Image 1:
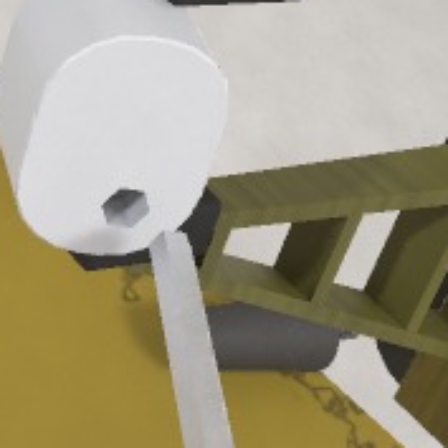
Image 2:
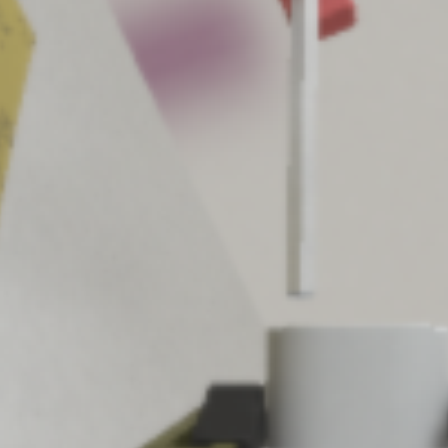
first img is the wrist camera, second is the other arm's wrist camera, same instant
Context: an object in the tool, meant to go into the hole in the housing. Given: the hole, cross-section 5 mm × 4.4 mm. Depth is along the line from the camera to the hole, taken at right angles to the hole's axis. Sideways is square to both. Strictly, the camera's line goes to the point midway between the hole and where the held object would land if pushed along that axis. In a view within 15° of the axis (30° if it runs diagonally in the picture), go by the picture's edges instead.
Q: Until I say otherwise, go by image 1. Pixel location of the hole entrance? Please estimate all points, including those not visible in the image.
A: (125, 208)
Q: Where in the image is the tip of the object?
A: (169, 245)
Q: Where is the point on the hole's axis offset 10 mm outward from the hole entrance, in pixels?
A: (148, 267)
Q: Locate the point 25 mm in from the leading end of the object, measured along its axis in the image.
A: (202, 411)
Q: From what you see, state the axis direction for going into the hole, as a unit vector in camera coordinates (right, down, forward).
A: [-0.11, -0.59, 0.80]
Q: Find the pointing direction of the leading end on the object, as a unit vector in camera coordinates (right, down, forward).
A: [0.02, -0.58, 0.82]
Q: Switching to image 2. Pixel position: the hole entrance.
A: (311, 328)
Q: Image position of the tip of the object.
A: (300, 296)
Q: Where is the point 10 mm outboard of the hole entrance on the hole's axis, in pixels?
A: (311, 252)
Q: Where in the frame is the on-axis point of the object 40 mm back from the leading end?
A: (304, 13)
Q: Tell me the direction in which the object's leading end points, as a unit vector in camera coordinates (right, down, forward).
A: [0.00, 0.95, -0.32]
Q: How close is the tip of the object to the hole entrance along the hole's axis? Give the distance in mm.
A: 3.8 mm
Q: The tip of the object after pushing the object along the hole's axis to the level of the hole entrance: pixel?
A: (300, 326)
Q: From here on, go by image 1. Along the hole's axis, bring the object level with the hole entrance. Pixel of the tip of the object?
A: (160, 223)
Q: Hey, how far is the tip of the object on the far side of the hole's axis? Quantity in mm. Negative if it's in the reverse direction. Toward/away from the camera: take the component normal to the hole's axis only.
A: +3.3
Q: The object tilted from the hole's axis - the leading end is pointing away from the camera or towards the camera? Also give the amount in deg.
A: away, 4.0°
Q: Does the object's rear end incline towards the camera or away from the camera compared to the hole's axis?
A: towards
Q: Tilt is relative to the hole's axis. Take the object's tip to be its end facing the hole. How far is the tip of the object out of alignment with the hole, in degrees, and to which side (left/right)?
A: 6.2 degrees, right
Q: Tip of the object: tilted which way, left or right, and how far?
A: 6.2° to the right
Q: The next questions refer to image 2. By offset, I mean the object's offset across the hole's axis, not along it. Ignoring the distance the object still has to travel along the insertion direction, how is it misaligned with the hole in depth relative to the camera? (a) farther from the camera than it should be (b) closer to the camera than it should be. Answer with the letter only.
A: b
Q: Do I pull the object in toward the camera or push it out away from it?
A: Push it out away from the camera, 4.0 mm.
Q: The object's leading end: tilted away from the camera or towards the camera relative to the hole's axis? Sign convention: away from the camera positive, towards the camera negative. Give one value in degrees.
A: -7.3
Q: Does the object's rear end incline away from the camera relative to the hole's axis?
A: yes
